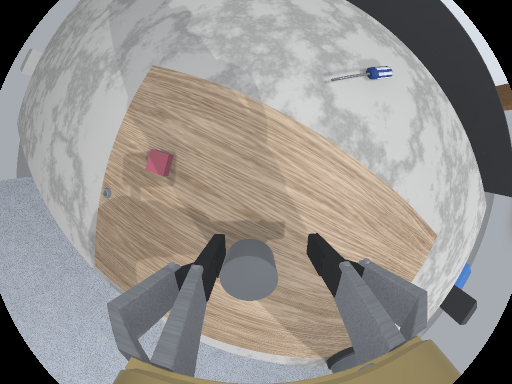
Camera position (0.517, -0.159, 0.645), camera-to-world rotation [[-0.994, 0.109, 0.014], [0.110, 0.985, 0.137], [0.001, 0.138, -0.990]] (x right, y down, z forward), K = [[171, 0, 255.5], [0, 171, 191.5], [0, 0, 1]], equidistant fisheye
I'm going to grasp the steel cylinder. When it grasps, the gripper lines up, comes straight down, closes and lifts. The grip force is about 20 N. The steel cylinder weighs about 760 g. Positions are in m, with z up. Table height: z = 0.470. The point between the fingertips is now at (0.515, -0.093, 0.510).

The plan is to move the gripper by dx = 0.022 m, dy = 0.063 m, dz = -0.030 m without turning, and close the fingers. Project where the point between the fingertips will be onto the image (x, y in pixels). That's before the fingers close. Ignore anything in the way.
(251, 283)

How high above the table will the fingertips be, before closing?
0.010 m

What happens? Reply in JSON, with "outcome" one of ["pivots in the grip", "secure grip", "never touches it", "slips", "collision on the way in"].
{"outcome": "slips"}
